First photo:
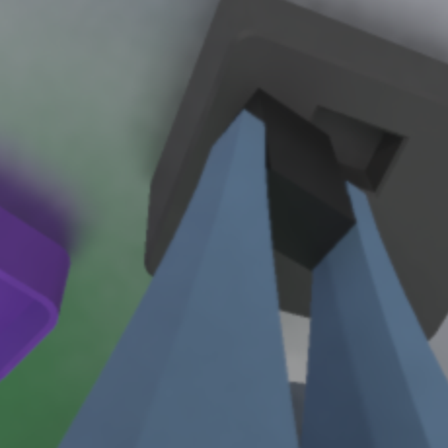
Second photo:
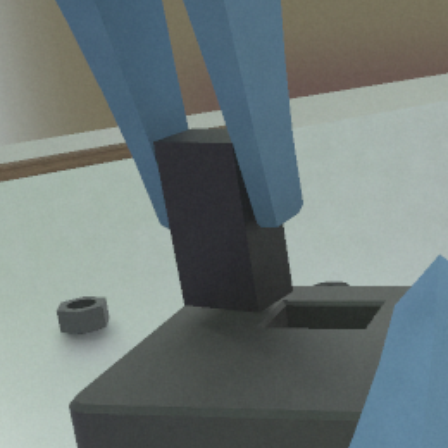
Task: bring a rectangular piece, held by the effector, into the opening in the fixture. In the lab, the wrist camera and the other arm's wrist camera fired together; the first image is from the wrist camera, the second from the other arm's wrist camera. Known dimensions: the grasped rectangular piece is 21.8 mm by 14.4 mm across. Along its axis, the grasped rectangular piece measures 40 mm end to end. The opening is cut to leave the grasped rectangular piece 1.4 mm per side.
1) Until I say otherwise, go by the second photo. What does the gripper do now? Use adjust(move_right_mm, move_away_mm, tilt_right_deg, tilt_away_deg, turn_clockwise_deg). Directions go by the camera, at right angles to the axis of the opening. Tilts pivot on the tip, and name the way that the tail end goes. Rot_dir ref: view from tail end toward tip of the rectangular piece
adjust(19.2, -7.9, 2, 1, -15)
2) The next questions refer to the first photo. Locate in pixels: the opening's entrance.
(348, 153)
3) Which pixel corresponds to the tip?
(276, 133)
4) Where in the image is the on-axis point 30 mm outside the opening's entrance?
(374, 214)
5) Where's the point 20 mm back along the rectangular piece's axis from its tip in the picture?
(283, 173)
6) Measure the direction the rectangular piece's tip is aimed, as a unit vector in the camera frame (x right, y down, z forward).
[-0.10, -0.49, 0.87]
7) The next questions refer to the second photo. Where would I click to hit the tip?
(239, 298)
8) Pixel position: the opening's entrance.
(322, 314)
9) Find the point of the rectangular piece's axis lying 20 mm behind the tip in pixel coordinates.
(225, 218)
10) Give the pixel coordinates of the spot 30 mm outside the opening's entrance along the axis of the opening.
(309, 191)
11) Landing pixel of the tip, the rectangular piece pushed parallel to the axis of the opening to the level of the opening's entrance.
(241, 312)
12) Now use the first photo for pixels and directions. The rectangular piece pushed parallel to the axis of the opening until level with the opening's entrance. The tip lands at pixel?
(274, 127)
